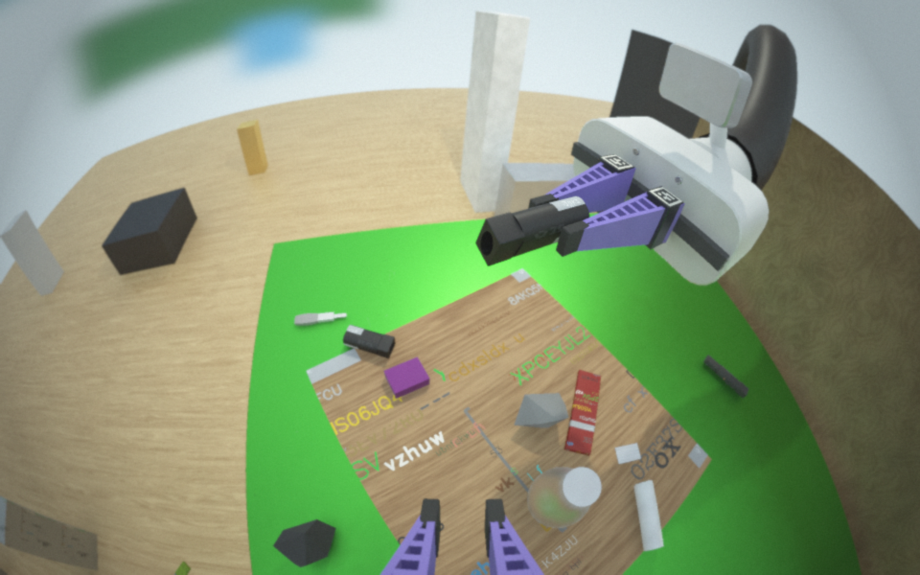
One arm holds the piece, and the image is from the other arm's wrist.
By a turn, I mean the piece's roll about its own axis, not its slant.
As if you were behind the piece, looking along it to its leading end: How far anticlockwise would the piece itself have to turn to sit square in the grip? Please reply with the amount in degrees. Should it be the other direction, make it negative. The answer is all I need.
-20
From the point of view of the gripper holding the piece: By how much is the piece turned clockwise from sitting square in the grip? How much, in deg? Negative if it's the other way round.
-20
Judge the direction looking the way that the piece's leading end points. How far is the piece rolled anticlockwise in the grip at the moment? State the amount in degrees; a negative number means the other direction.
20
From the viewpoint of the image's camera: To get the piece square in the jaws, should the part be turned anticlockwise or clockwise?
Anticlockwise
